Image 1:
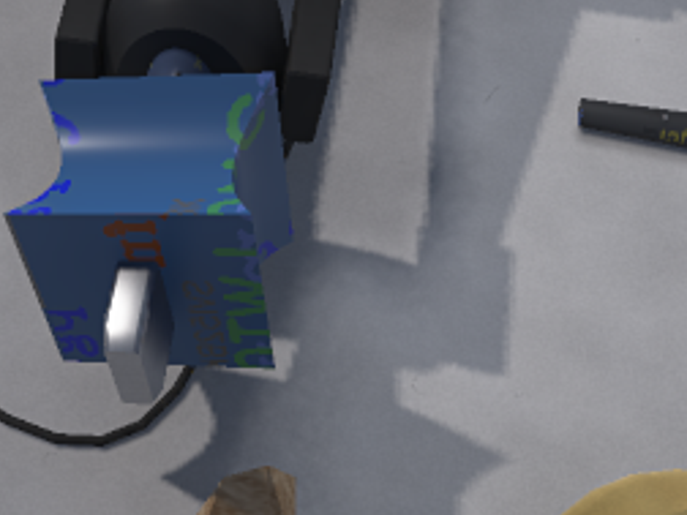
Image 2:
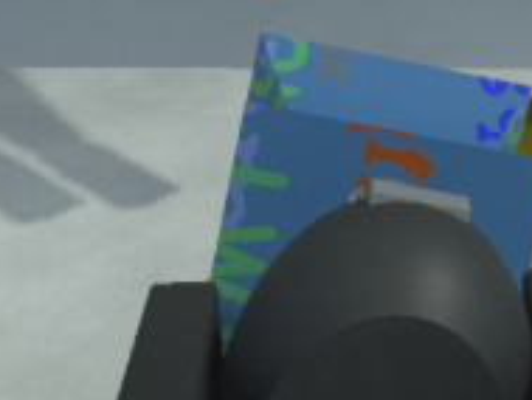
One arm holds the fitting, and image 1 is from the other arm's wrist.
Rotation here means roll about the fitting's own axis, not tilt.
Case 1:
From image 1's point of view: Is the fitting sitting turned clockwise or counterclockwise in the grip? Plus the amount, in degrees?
Counterclockwise, 14°
